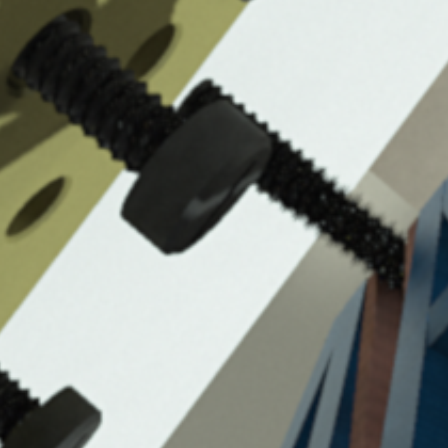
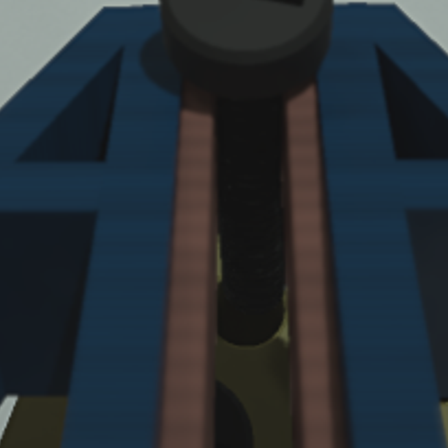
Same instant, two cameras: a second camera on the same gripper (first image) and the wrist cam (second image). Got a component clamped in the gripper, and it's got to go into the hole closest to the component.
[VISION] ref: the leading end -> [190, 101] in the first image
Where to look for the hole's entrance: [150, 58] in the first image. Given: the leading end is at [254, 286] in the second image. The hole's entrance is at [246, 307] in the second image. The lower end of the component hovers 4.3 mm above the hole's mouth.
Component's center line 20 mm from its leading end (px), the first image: [399, 263]
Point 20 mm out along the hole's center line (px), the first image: [352, 229]
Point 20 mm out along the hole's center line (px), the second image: [247, 196]
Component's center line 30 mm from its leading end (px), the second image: [248, 65]
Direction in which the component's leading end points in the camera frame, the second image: [0.05, 0.62, 0.79]
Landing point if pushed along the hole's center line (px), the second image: [253, 307]
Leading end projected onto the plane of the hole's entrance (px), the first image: [146, 64]
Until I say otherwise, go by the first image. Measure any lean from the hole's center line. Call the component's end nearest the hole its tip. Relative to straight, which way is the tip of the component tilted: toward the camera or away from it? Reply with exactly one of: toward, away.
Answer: toward
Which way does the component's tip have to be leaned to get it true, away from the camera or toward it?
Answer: Away
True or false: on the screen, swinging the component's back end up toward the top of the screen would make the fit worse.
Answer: True
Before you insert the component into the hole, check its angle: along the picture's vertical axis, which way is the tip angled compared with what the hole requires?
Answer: Down
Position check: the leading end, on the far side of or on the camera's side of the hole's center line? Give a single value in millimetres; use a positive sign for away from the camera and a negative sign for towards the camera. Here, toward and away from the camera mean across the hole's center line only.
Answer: 0.3
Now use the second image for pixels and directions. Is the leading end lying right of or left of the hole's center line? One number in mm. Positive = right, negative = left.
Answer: 0.6
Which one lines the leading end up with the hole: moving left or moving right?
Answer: Left
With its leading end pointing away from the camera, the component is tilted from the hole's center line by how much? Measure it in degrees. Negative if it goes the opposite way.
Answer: -3
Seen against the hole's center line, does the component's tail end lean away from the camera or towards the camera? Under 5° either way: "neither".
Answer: neither
